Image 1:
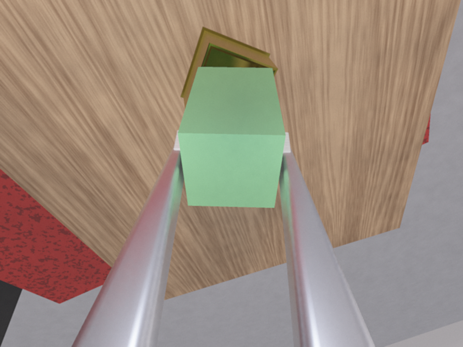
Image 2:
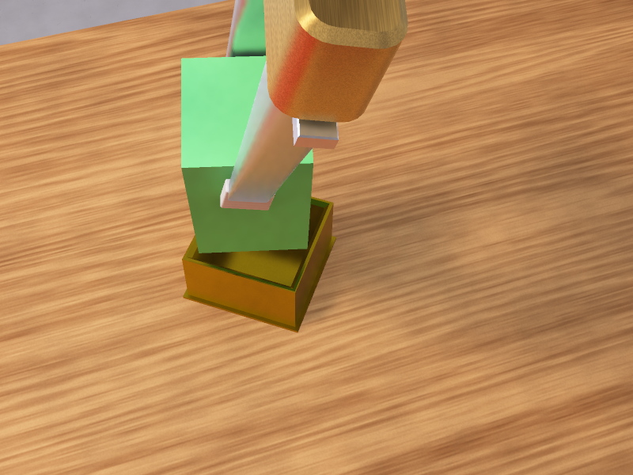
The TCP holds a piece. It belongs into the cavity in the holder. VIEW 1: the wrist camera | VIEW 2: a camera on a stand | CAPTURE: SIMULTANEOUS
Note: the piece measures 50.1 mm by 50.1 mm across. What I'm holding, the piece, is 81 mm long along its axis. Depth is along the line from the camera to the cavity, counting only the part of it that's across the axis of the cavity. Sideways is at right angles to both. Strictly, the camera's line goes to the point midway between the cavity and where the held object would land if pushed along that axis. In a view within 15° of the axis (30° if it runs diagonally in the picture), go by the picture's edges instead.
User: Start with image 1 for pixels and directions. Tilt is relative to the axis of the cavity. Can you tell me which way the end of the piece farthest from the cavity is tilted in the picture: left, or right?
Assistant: Left

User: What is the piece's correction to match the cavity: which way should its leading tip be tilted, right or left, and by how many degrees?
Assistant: Left, 11.5 degrees

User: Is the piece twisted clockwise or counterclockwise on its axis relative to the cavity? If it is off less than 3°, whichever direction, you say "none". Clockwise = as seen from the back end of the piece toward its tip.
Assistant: Counterclockwise

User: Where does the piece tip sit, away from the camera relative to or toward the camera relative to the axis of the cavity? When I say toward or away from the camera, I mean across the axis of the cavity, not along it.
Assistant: Toward

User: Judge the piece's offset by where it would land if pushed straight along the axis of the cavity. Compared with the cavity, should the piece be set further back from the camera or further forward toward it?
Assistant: Further back
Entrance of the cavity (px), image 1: (230, 91)
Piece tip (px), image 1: (234, 101)
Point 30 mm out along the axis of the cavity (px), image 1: (238, 109)
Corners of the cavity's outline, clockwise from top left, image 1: (212, 49), (272, 71), (245, 125), (190, 110)
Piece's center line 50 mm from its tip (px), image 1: (232, 140)
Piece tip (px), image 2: (251, 202)
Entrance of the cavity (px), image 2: (259, 229)
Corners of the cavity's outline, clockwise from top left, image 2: (231, 179), (324, 205), (290, 284), (191, 255)
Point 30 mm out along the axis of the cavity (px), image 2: (257, 190)
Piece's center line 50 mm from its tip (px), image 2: (248, 149)
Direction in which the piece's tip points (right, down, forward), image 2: [-0.04, 0.41, 0.91]
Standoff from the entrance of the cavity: 23.3 mm
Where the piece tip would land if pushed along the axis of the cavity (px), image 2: (253, 232)
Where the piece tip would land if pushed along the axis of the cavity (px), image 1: (229, 87)
